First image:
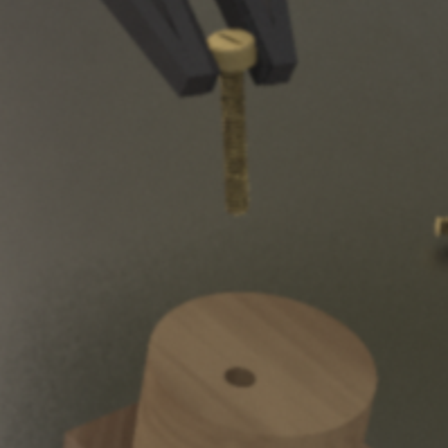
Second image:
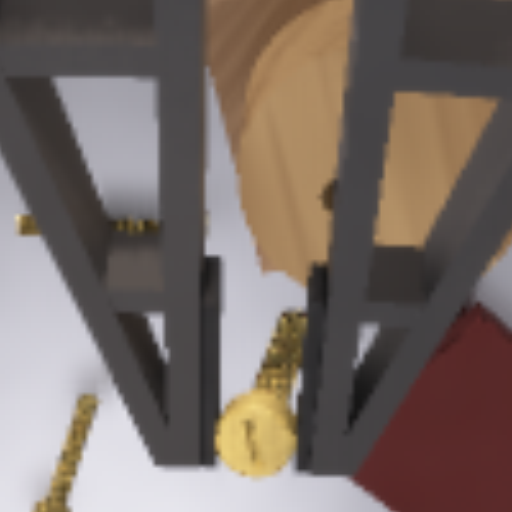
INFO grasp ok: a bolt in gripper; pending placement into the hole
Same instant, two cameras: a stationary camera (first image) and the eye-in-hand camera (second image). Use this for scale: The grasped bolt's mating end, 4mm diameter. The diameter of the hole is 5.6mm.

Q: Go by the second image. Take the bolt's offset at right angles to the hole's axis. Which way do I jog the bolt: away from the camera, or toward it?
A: away
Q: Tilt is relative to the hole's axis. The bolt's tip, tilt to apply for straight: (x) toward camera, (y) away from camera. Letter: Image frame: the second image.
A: x
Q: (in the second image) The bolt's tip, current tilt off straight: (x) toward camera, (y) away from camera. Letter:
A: y
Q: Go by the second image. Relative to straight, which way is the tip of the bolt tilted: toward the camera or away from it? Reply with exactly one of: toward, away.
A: away
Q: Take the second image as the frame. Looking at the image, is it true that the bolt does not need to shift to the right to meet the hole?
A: No
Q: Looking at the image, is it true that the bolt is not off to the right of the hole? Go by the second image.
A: Yes
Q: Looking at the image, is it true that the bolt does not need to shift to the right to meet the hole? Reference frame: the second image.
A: No
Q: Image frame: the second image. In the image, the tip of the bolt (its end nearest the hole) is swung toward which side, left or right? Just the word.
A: right
